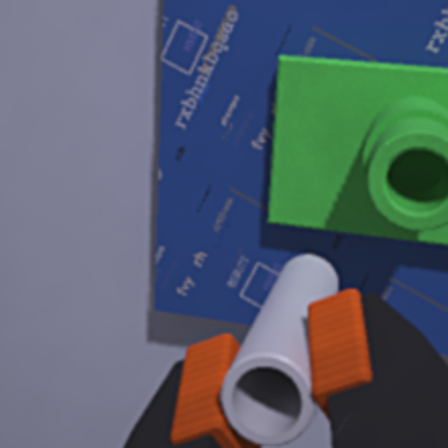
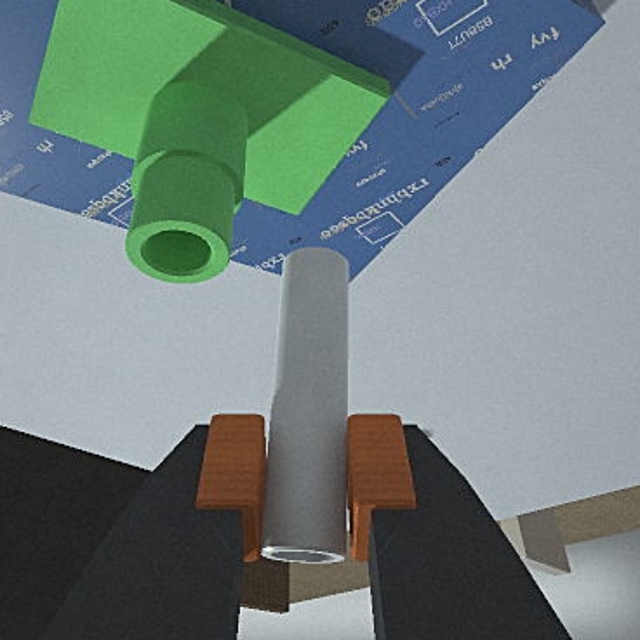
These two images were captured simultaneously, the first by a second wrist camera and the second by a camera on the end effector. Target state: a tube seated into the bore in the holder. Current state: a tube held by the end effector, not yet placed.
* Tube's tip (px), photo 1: [308, 284]
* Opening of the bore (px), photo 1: [419, 182]
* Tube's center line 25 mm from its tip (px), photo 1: [292, 328]
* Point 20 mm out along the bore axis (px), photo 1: [423, 209]
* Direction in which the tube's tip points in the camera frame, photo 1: [0.15, -0.05, 0.99]
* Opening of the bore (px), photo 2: [178, 254]
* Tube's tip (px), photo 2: [315, 265]
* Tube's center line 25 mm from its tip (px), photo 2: [310, 387]
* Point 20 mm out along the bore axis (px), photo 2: [166, 332]
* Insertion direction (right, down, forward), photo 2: [-0.02, -0.75, 0.67]
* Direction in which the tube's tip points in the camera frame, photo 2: [0.05, -0.80, 0.59]
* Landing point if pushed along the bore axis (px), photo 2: [313, 223]
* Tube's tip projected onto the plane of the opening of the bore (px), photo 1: [315, 264]
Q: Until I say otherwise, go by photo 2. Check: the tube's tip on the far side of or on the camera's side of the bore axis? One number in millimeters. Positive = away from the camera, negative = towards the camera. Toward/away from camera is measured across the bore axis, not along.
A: -13
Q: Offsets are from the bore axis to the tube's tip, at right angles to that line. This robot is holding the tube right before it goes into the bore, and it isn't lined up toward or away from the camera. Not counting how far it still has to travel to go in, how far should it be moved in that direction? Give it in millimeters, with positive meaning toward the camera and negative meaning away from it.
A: -13 mm
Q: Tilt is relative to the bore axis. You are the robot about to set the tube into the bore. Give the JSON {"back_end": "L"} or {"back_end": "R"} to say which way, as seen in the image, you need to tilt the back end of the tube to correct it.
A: {"back_end": "R"}
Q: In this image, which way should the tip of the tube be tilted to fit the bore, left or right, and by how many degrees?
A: Left, 3.5 degrees
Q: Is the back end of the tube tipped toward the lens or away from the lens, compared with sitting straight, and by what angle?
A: Away from the lens, 5.8°
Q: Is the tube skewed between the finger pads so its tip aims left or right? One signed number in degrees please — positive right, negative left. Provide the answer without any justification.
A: 2.7
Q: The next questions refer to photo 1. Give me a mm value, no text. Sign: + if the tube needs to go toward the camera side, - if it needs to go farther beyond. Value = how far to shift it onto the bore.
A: 24
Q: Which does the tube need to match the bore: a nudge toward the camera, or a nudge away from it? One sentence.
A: It needs a nudge toward the camera.
